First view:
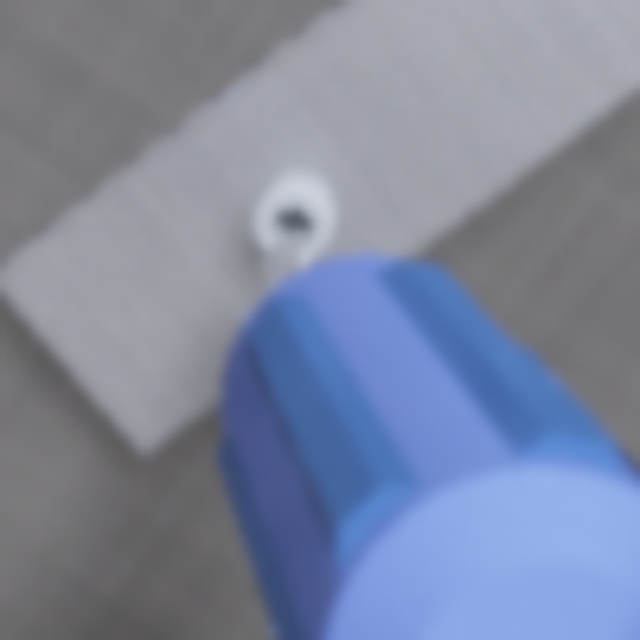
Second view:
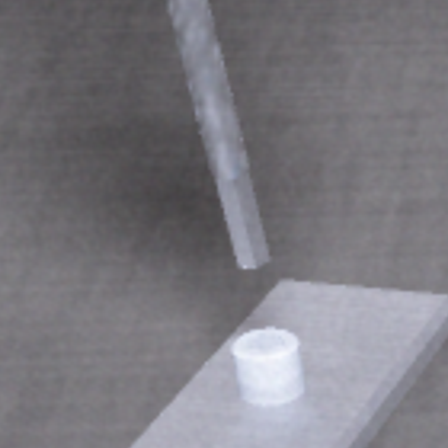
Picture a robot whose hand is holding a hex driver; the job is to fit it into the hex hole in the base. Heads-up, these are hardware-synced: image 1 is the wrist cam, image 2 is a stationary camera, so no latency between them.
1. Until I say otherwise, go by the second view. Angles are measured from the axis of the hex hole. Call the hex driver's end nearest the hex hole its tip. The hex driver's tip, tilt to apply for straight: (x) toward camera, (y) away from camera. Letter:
x
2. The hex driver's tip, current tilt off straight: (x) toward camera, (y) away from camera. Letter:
y
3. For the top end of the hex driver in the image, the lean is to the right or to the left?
left
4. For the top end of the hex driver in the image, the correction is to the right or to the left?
right
